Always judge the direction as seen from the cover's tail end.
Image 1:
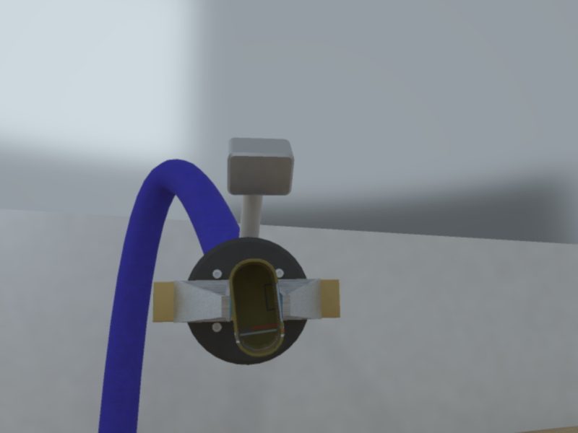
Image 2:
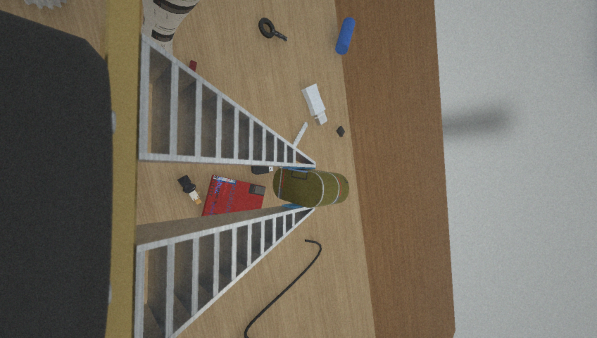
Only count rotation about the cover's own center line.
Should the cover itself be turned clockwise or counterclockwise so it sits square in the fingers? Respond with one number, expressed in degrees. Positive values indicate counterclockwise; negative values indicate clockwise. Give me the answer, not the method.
+6

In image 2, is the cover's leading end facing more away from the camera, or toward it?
away
